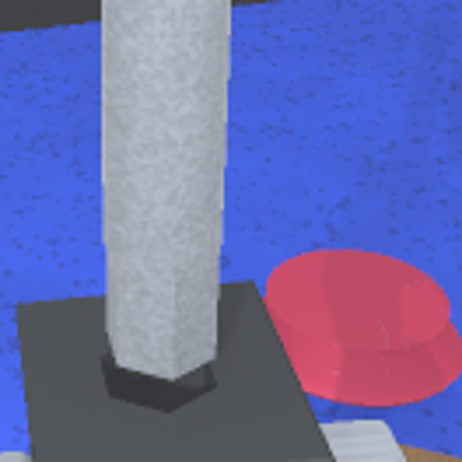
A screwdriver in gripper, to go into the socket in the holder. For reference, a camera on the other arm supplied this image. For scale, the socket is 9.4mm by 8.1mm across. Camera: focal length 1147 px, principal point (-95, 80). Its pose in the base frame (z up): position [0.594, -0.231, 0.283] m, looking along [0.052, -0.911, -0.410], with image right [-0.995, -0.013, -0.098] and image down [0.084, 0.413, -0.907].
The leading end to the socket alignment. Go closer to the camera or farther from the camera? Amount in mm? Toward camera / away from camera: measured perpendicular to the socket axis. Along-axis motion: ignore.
1 mm closer
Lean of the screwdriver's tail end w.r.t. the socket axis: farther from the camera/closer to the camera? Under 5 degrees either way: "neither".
neither
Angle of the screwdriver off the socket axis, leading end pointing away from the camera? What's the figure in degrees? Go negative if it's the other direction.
-1
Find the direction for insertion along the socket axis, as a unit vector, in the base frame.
[-0.03, -0.01, -1.00]
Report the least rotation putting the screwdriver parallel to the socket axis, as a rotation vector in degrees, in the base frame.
[-1, 3, 0]
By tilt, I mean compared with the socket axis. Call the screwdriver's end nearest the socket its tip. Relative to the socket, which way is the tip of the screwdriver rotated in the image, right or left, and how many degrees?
Left, 3 degrees
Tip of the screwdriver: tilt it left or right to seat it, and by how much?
Right by 3°
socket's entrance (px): (157, 371)
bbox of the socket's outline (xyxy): [100, 335, 215, 411]
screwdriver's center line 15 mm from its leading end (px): (162, 178)
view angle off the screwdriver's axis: 53 degrees
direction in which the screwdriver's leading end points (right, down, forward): [0.08, 0.91, 0.40]
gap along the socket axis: 1 mm
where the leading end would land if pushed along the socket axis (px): (160, 364)
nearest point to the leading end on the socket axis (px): (156, 356)
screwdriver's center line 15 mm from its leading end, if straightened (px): (152, 180)
